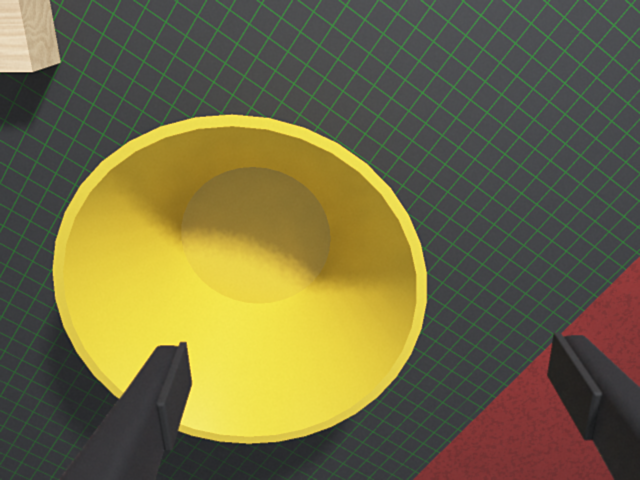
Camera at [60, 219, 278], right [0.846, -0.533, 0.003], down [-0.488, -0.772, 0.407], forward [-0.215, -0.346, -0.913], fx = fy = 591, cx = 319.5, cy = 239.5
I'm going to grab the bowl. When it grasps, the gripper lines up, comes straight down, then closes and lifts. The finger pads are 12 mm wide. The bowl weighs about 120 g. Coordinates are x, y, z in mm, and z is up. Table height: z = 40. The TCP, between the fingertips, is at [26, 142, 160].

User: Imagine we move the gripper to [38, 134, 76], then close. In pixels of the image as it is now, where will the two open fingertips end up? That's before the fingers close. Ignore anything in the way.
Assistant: [273, 227] and [505, 221]

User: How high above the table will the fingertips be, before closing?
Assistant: 36 mm

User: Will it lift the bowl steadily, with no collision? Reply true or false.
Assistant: false

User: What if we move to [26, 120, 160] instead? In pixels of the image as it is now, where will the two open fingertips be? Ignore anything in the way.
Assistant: [241, 421] and [583, 413]

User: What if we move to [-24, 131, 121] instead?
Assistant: [111, 381] and [375, 375]
